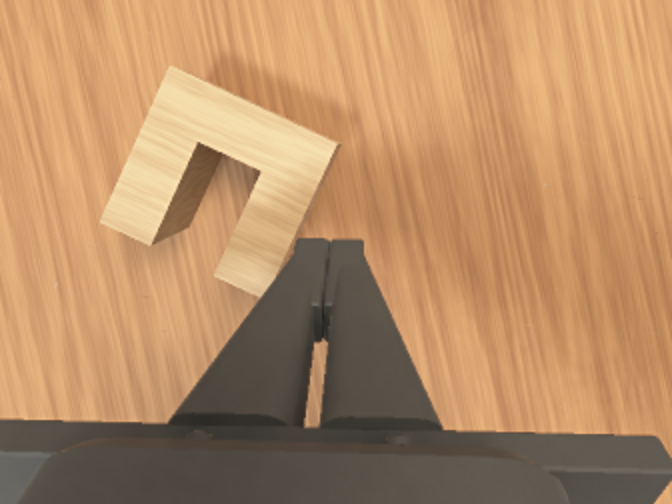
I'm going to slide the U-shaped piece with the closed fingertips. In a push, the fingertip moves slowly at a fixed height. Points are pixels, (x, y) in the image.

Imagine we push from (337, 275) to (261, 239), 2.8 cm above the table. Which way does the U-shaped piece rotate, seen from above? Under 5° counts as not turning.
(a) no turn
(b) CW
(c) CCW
b
